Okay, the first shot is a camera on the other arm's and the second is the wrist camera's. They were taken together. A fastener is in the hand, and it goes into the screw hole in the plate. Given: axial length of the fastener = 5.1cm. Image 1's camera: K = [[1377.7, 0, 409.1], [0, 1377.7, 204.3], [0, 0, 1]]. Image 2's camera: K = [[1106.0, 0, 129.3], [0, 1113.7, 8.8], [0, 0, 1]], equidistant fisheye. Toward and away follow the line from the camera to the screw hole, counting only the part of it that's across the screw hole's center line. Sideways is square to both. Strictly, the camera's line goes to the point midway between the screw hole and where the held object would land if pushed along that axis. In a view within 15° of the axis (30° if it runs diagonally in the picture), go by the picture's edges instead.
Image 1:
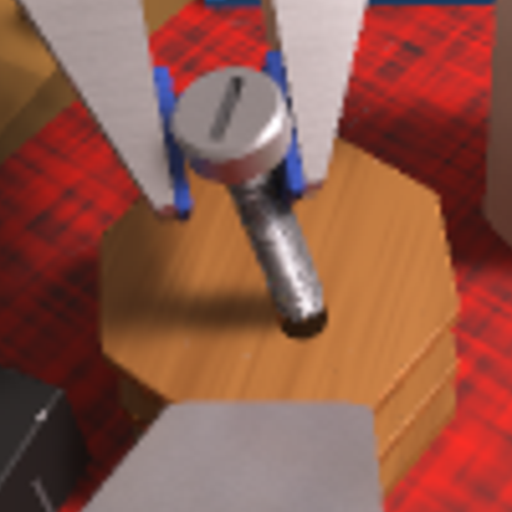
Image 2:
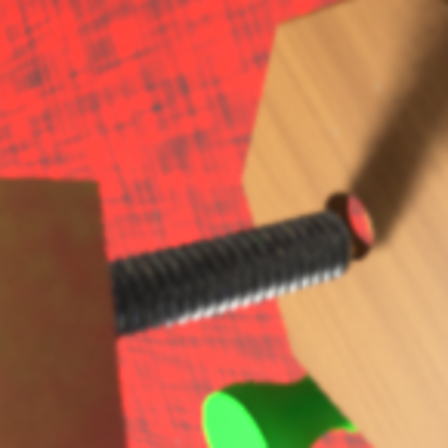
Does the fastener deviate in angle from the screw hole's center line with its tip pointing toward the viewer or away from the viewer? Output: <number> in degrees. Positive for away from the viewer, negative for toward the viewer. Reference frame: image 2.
4
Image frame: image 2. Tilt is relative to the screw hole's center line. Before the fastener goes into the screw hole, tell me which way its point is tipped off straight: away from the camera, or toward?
Away
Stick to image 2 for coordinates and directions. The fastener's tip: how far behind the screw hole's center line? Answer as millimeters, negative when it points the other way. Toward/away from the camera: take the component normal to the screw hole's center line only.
-0.8
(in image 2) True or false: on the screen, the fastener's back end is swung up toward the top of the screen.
True
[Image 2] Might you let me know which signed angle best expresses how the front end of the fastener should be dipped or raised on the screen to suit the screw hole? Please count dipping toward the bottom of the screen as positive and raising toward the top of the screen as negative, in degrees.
-7°
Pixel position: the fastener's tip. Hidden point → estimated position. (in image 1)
(300, 299)
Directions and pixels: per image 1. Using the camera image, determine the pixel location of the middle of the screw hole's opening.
(302, 318)
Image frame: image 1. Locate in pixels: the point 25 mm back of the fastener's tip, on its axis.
(267, 216)
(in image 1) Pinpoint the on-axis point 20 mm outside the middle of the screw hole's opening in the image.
(293, 245)
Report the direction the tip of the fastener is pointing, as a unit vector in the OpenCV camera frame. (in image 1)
[0.12, 0.54, 0.83]
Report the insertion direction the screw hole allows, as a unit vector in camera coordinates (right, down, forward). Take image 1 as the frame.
[0.01, 0.61, 0.79]
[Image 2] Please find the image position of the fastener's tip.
(331, 243)
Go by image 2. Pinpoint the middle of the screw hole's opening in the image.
(347, 226)
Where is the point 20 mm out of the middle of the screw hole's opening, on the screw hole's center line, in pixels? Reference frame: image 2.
(203, 287)
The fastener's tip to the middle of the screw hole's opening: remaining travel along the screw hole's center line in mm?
3.5 mm
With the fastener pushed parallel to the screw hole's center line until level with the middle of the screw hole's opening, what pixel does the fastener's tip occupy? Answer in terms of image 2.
(354, 233)
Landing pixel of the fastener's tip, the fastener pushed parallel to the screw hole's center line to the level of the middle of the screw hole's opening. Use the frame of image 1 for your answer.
(301, 311)
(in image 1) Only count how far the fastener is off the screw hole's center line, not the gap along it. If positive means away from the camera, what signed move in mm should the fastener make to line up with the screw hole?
-1.3 mm
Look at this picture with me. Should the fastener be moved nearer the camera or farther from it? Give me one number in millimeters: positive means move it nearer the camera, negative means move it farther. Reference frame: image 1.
+1.3 mm
